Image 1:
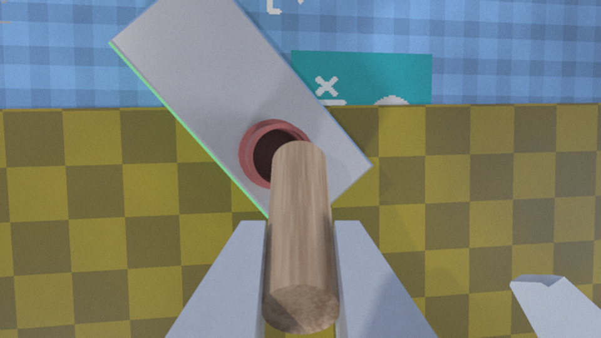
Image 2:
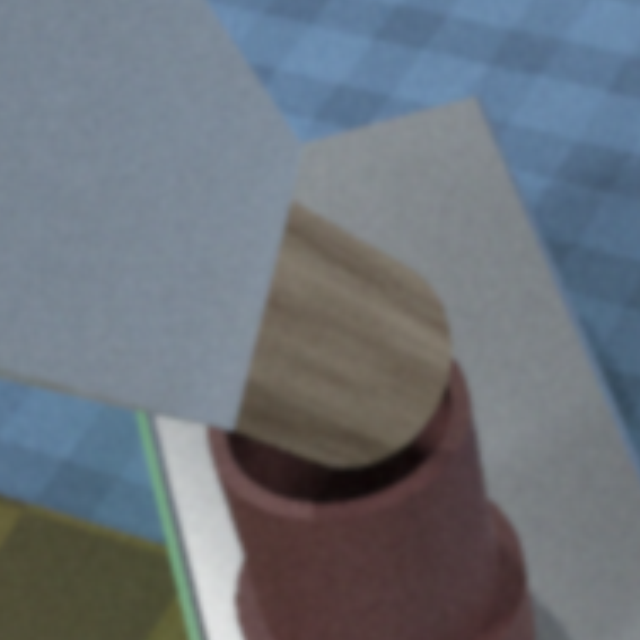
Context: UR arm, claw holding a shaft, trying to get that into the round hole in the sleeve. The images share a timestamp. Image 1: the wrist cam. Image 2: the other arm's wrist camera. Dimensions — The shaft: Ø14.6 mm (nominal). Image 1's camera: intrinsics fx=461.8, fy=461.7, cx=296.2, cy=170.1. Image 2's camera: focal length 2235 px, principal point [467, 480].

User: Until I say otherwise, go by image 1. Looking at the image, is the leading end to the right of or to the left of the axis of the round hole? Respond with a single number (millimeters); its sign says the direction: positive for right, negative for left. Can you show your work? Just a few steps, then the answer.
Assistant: Leading end at [299, 163], round hole at [281, 156]
Gap along the axis ≈ 8.7 mm
Pushed straight in, it lands at [294, 161]
Its miss has a component of 12.9 px right
Scale that way ≈ 3.46 px/mm
Offset = 12.9 / 3.46 = 3.7 mm
Answer: 3.7

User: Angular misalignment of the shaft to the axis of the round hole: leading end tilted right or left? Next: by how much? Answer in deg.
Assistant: 8° right

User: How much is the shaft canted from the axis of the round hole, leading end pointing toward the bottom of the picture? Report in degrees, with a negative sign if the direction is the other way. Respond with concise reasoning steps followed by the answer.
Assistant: Leading end at [299, 163]
30 mm back along its center line: [300, 243]
If it were straight, that would be at [323, 172]
The difference has a component of 74.0 px toward the bottom of the picture
At about 4.71 px/mm, that's 74.0 / 4.71 = 15.7 mm
Its rear end leans asin(15.7 / 30) = 32° that way, so its leading end points toward the top of the picture
Answer: -32

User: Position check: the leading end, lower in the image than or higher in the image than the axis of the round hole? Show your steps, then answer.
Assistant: Leading end at [299, 163], round hole at [281, 156]
Gap along the axis ≈ 8.7 mm
Pushed straight in, it lands at [294, 161]
Its miss has a component of 5.2 px toward the bottom of the picture
Scale that way ≈ 3.49 px/mm
Offset = 5.2 / 3.49 = 1.5 mm
Answer: lower
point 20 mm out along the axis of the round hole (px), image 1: [291, 160]
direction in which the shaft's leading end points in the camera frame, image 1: [0.00, -0.58, 0.81]
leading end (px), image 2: [355, 360]
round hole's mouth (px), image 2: [338, 414]
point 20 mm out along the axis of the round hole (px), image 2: [288, 212]
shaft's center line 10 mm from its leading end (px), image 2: [278, 324]
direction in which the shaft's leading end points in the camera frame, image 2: [0.44, 0.19, 0.88]
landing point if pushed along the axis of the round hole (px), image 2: [374, 443]

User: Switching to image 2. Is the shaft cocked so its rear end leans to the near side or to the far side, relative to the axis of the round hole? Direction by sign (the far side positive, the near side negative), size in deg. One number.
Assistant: -22

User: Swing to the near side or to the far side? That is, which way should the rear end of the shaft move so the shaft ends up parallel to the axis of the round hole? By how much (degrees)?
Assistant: 22° to the far side
